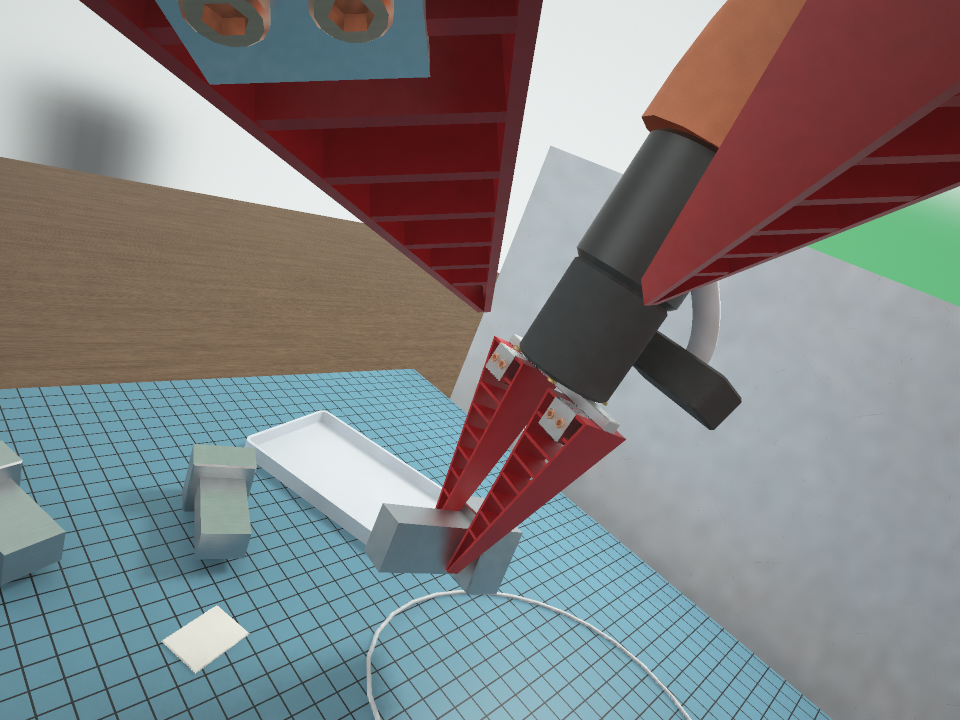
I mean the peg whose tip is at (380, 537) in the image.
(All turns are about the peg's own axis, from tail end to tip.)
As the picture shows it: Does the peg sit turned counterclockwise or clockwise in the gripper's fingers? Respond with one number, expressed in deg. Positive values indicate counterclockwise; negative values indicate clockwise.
+11

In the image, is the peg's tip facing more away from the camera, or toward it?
Toward
